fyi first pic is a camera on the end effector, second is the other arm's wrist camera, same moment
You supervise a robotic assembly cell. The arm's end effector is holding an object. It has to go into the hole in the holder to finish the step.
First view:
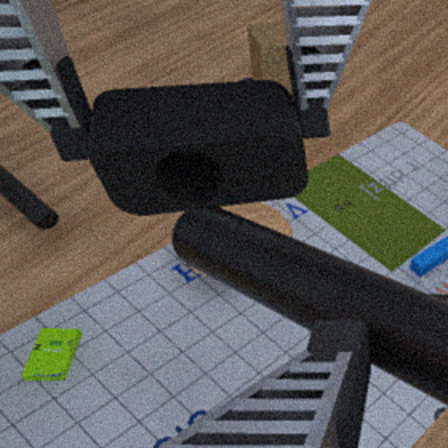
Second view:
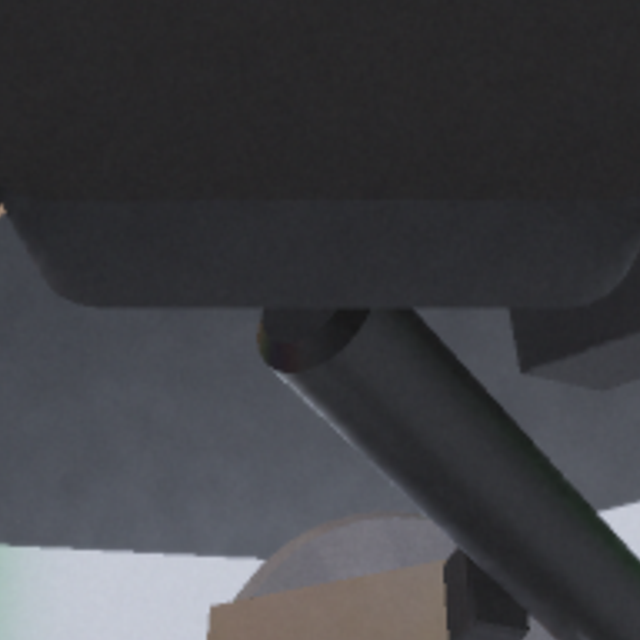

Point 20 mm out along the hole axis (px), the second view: (292, 278)
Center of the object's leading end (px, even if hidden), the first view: (199, 234)
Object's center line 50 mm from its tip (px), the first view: (366, 313)
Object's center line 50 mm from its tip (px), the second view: (545, 544)
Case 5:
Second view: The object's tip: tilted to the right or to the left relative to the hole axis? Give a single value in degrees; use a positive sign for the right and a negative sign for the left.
-32
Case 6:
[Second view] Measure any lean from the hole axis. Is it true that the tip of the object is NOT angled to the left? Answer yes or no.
no
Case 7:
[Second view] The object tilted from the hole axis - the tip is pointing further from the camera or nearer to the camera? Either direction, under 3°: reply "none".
Further
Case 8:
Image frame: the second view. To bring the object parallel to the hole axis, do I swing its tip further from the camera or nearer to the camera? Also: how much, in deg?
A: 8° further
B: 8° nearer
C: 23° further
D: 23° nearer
D
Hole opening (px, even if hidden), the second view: (284, 182)
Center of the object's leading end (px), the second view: (304, 296)
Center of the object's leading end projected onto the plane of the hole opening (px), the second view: (299, 199)
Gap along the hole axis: 20.8 mm
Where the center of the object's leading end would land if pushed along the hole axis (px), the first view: (195, 172)
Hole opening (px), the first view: (191, 177)
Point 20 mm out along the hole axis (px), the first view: (195, 237)
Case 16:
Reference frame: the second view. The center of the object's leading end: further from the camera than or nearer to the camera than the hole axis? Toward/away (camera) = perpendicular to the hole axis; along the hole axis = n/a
Nearer
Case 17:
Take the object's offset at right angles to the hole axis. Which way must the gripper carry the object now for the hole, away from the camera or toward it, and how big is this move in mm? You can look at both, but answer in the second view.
Away from the camera, 1.6 mm.
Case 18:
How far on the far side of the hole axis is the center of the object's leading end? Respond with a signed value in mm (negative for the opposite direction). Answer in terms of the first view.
-1.7
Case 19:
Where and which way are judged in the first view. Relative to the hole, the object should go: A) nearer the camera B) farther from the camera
B
